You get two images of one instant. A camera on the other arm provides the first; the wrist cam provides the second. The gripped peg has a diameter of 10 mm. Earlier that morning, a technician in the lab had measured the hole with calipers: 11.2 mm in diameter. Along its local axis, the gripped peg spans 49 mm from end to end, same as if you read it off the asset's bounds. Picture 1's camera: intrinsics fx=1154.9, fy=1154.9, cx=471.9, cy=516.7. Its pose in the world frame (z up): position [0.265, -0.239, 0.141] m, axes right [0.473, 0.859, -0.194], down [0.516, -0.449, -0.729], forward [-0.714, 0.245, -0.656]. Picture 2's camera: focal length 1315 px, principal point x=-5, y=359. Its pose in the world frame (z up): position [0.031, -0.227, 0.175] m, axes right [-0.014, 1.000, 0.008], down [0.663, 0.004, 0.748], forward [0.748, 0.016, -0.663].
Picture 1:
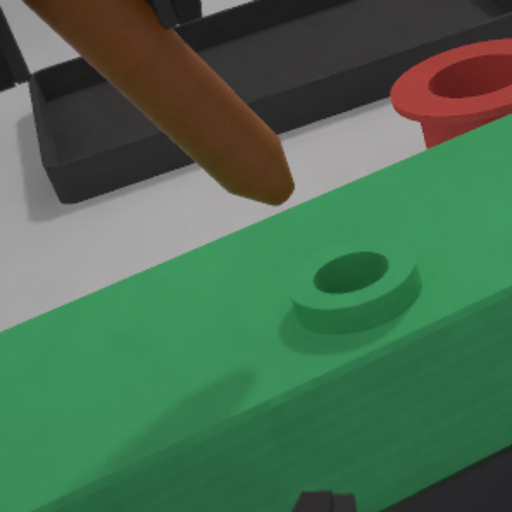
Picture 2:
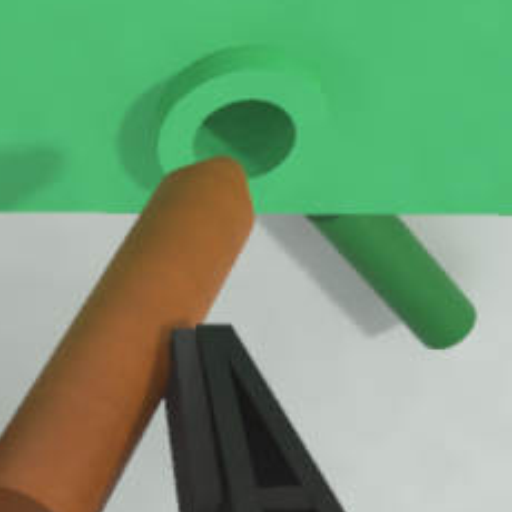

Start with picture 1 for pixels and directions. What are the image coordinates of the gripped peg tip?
x=283, y=193
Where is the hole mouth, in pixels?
x=351, y=272
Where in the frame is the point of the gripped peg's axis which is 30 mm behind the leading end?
x=114, y=29
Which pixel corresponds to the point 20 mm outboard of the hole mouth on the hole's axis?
x=310, y=139
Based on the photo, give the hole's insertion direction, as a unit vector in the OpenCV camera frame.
[0.19, 0.73, 0.66]
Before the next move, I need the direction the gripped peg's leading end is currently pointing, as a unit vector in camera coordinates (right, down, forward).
[0.57, 0.47, 0.68]
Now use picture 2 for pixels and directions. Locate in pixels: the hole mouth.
x=244, y=140
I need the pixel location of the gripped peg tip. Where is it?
x=224, y=174
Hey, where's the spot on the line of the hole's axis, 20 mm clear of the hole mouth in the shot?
x=271, y=270
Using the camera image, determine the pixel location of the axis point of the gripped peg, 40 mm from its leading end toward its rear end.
x=62, y=454
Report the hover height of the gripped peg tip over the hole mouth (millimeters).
12 mm
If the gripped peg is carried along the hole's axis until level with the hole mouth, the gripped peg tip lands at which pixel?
x=210, y=98
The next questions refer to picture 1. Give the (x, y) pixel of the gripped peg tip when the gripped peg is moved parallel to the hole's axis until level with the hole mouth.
x=308, y=270
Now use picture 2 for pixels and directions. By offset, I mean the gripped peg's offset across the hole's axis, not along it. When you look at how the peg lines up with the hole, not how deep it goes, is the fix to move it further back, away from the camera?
Yes
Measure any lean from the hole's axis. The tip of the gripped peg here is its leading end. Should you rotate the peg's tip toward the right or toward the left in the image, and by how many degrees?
Toward the left, 25°
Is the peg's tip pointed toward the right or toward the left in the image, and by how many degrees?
Toward the right, 25°
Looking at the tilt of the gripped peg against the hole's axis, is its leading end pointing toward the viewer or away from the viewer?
Away
